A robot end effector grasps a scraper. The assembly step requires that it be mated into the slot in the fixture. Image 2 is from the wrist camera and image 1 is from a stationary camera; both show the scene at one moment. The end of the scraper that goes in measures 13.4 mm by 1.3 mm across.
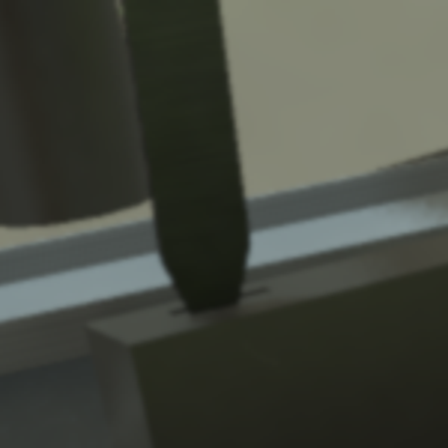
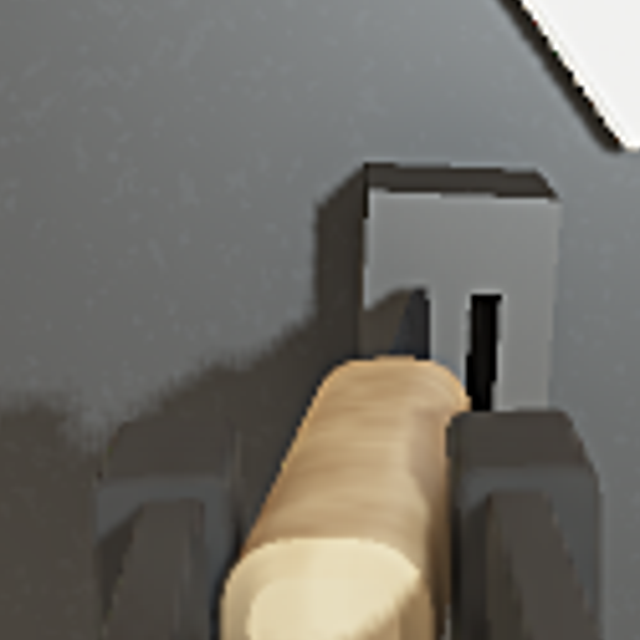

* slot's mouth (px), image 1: [219, 301]
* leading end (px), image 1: [214, 309]
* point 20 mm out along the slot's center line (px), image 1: [190, 158]
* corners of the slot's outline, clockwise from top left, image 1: [166, 312], [264, 287], [272, 290], [173, 315]
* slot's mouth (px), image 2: [481, 365]
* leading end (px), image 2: [426, 334]
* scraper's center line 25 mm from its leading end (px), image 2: [410, 385]
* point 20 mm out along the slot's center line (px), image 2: [493, 401]
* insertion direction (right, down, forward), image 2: [-0.01, -0.22, 0.98]
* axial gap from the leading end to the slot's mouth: 0.3 mm
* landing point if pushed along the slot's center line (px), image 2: [426, 334]
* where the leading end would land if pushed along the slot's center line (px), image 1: [214, 311]
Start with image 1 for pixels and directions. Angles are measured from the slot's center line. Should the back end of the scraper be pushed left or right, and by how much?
Left, 4°
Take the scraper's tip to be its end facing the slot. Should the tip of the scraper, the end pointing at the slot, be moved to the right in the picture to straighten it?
Yes
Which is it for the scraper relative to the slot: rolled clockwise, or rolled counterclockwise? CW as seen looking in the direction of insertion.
counterclockwise
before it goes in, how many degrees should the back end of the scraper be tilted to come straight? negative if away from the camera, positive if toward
-5°
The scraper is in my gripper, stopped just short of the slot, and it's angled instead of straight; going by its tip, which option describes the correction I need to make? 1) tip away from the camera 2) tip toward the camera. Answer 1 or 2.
2
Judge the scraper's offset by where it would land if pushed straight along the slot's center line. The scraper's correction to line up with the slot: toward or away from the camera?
Away
